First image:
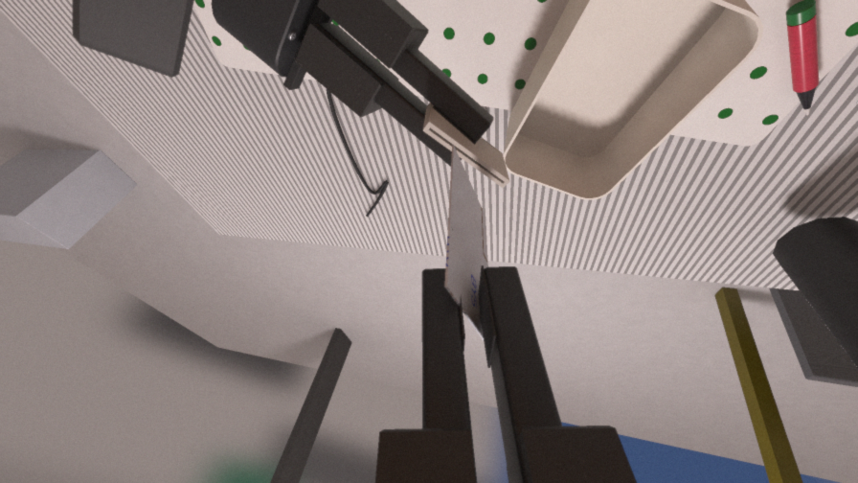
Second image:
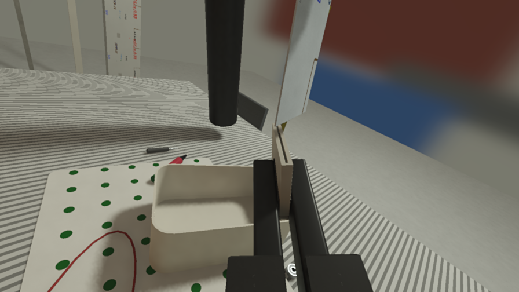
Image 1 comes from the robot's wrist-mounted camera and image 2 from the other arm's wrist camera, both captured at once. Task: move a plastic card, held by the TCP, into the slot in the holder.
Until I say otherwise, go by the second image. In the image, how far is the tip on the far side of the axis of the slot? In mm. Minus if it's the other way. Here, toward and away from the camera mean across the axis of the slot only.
8.8
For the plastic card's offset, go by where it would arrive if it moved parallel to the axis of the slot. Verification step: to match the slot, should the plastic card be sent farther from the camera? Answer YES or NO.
NO
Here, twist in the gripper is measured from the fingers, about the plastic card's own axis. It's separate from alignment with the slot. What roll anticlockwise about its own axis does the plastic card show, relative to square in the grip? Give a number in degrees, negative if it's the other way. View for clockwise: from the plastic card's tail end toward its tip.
23
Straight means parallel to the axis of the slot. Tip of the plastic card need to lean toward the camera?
No
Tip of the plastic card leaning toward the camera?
Yes
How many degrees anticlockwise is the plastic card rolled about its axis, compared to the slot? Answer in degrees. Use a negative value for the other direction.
-30
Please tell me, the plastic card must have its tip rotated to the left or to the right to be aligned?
To the right.
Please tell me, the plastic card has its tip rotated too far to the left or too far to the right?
Too far to the left.
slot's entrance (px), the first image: [468, 156]
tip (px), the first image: [470, 184]
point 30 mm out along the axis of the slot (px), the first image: [470, 183]
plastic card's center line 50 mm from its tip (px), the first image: [471, 253]
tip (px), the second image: [292, 118]
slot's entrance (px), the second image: [280, 139]
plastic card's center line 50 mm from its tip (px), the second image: [311, 29]
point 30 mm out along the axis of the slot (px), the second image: [282, 91]
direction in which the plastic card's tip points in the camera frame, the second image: [-0.13, 0.91, 0.40]
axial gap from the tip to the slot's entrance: 11.3 mm
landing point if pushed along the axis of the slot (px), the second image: [291, 134]
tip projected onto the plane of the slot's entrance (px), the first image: [469, 174]
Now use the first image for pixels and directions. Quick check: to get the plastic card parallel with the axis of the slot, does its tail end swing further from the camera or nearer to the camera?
nearer
